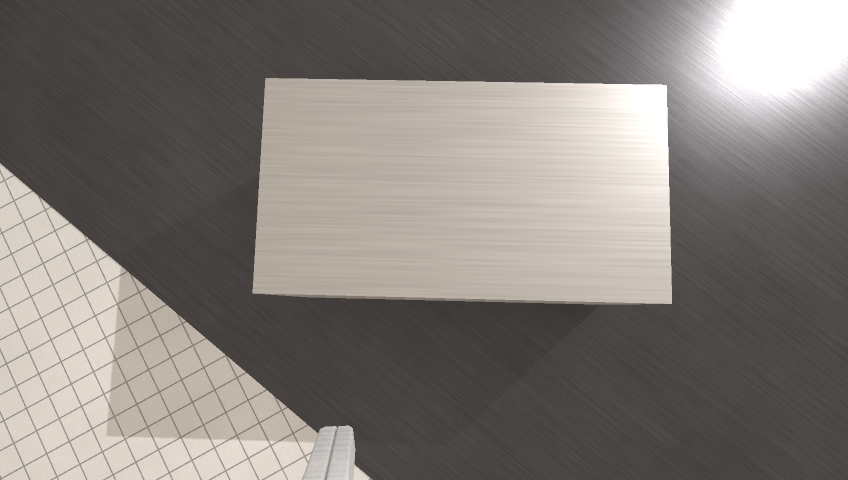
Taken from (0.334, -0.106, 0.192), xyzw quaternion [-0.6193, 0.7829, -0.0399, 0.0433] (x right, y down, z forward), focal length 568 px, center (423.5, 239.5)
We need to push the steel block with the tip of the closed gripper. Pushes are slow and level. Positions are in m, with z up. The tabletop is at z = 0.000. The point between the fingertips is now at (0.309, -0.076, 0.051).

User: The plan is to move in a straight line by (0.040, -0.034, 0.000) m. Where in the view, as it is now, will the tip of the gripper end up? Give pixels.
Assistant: (436, 244)

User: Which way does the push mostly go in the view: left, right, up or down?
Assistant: up

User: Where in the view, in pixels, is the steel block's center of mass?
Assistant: (457, 208)

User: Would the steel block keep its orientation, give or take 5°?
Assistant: Yes
